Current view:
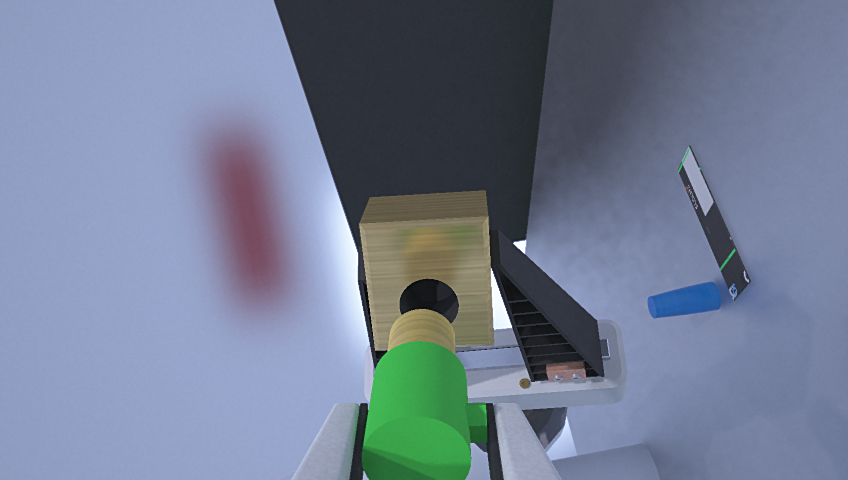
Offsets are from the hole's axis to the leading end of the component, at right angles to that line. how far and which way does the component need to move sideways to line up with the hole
1.0 mm right
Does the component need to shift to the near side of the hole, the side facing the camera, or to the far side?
far
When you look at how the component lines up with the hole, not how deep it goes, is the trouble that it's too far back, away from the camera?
No
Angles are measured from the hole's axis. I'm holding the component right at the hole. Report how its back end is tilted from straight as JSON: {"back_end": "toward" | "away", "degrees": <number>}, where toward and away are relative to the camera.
{"back_end": "away", "degrees": 1.7}
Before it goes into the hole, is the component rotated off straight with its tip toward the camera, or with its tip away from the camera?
It's rotated with its tip toward the camera.
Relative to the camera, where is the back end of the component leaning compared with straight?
Away from the camera
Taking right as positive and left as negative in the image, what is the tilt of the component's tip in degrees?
-1.9°
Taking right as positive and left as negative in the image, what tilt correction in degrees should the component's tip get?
1.9°
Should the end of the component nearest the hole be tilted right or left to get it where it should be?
right
